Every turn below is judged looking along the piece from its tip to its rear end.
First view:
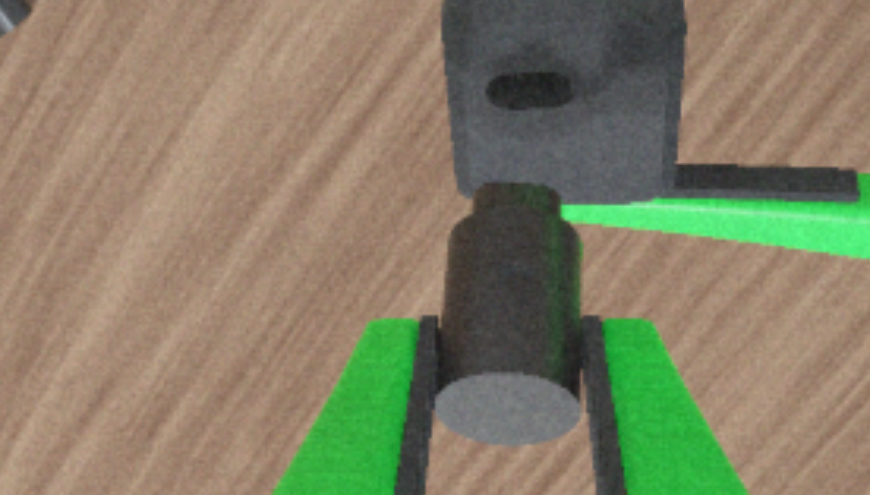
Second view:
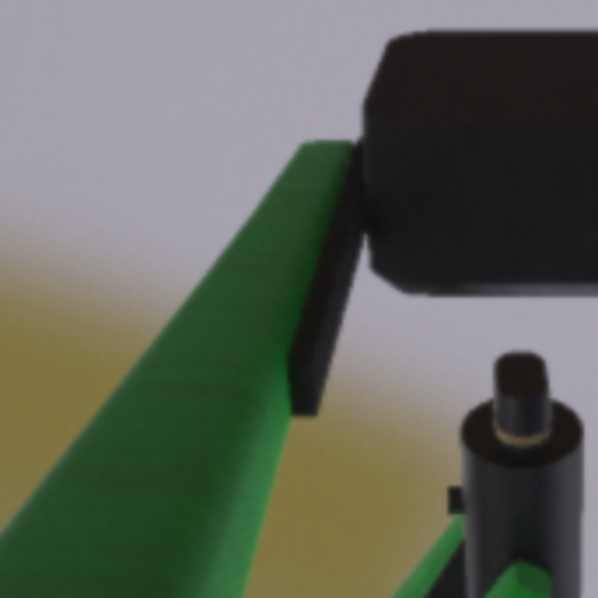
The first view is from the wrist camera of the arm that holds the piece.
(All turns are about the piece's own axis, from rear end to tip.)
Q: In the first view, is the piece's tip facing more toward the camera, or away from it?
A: Away
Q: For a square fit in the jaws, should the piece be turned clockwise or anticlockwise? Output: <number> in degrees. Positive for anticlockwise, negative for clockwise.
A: -4
